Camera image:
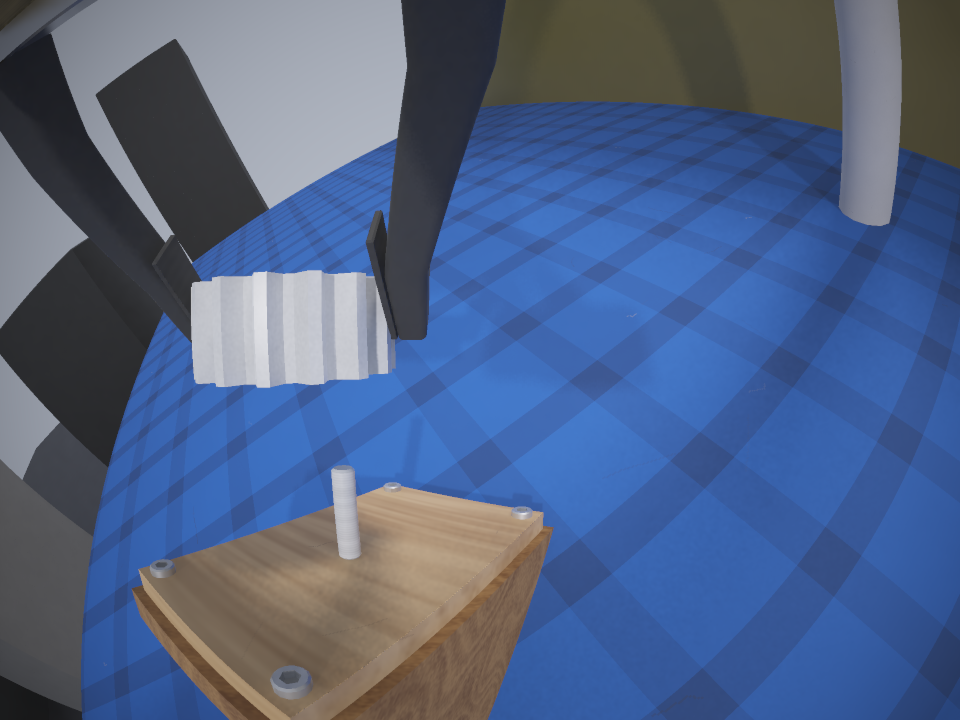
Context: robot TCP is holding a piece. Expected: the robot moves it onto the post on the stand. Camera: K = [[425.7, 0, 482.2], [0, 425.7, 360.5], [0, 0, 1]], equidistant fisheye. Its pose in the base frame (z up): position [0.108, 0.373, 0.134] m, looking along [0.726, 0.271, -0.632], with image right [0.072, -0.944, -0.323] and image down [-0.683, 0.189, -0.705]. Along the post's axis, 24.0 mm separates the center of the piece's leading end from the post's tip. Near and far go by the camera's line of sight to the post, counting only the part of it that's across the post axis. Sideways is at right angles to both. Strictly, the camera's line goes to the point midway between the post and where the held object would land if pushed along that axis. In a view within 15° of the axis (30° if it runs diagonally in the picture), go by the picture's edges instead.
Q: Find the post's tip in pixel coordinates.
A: [342, 467]

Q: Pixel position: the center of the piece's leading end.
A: [294, 372]

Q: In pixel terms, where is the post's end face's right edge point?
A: [352, 467]

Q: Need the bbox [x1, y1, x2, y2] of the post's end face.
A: [333, 465, 351, 470]

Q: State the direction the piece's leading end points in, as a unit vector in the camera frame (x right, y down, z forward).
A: [0.01, 1.00, 0.09]

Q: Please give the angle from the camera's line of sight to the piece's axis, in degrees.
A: 84.1°

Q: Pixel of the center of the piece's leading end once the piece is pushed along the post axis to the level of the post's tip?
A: [299, 473]

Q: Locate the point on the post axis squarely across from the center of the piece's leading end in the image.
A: [339, 371]

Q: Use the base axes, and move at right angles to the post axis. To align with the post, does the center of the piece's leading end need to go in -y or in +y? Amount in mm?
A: -y, 6.2 mm

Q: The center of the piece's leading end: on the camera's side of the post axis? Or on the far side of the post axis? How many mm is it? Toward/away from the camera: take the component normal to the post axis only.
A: camera's side, 3.5 mm

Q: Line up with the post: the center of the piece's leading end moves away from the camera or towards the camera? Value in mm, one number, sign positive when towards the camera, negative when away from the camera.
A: -3.5

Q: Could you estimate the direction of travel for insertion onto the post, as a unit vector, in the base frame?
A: [-0.67, 0.20, -0.72]

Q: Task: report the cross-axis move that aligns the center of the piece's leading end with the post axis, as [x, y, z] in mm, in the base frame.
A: [6.1, -6.2, -7.3]

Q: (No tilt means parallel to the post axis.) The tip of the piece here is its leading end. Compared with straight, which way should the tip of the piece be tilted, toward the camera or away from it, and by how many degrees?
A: Toward the camera, 3.4°

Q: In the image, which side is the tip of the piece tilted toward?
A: Right

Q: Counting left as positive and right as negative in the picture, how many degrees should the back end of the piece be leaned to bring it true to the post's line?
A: -2.2°

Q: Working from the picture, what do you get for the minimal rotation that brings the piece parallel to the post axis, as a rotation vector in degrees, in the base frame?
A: [0, 4, 1]
